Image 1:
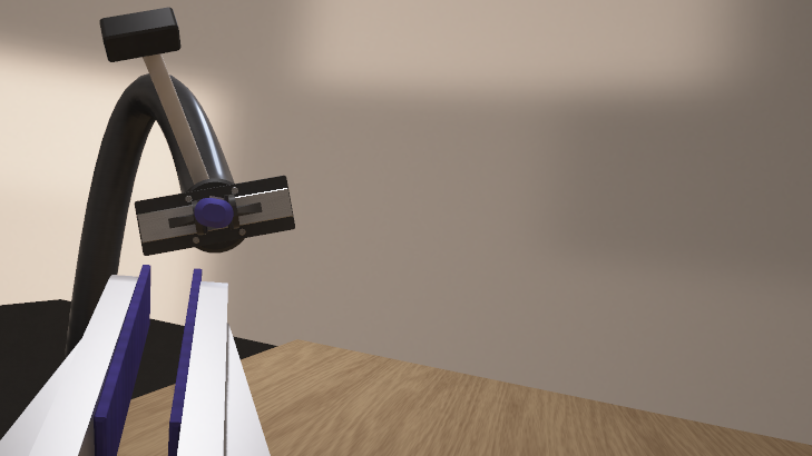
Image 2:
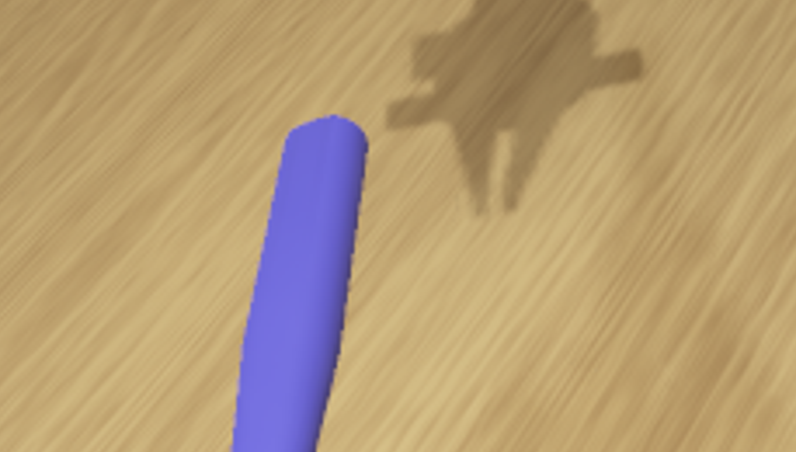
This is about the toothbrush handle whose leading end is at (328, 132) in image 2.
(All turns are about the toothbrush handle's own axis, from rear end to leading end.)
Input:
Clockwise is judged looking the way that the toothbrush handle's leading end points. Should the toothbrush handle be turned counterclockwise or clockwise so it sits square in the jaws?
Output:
Clockwise

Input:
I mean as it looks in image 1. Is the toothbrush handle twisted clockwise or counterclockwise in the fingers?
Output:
Clockwise
